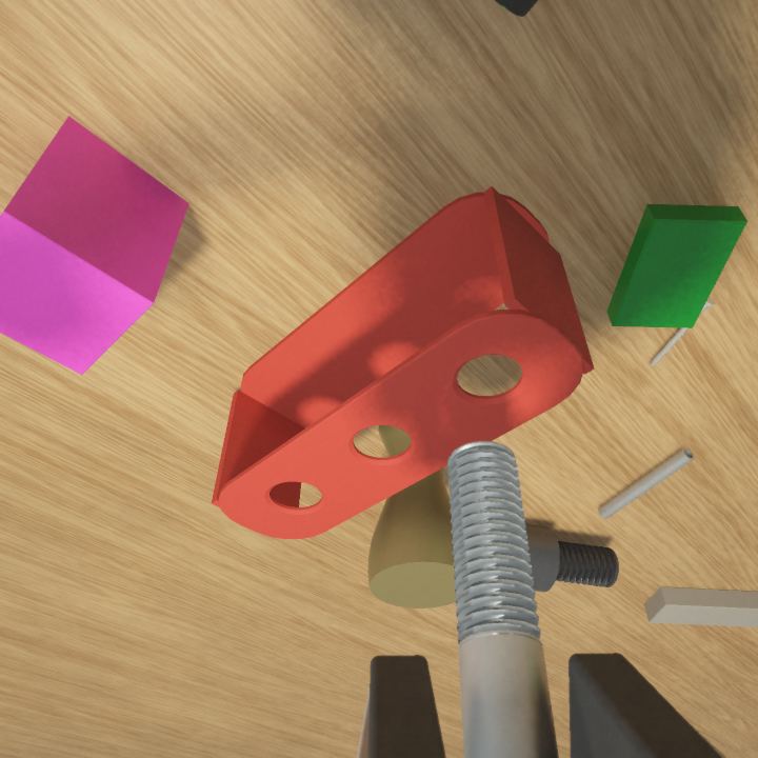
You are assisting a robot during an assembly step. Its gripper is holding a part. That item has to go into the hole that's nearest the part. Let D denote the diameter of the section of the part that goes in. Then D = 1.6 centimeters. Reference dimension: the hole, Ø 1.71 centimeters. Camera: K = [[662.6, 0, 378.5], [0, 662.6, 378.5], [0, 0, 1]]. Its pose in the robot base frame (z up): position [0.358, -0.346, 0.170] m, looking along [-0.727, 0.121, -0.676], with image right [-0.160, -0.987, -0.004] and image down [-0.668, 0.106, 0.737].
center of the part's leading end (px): [481, 460]
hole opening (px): [490, 380]
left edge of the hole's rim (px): [457, 384]
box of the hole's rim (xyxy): [457, 357, 523, 401]
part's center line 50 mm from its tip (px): [504, 686]
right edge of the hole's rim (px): [523, 376]
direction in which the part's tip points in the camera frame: [0.03, -0.72, 0.69]
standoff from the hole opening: 28 mm
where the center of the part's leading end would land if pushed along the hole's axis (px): [470, 372]
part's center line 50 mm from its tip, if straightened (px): [509, 688]
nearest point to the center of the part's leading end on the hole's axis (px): [503, 467]
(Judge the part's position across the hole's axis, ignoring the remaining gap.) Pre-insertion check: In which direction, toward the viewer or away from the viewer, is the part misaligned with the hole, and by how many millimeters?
Toward the viewer, 4 mm
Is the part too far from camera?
No
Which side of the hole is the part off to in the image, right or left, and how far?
Left, 5 mm
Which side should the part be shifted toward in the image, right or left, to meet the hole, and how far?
Right, 5 mm
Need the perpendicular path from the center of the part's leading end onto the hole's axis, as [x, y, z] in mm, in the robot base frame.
[-3.8, -4.8, 0.0]
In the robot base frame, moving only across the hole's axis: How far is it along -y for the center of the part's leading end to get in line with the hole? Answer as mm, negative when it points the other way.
5
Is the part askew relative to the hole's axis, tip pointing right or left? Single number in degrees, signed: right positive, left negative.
1
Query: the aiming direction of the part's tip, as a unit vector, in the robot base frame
[-0.02, -0.02, -1.00]
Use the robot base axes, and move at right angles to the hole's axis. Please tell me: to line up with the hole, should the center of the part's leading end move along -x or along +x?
-x
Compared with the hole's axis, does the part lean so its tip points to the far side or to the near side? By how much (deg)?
far side, 1°
